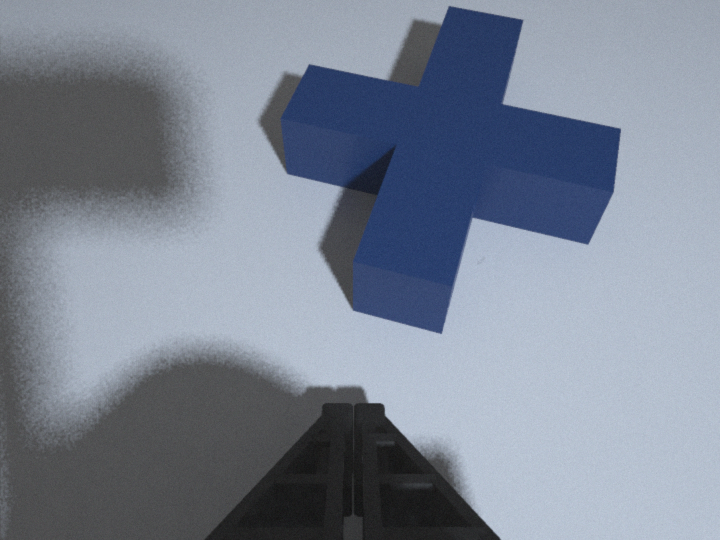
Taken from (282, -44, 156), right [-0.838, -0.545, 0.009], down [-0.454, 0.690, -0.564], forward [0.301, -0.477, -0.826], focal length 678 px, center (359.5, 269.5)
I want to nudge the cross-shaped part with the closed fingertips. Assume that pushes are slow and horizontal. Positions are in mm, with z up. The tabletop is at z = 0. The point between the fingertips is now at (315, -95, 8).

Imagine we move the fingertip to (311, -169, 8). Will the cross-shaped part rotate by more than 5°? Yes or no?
Yes

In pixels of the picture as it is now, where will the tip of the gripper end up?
(512, 216)

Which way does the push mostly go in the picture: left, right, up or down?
up
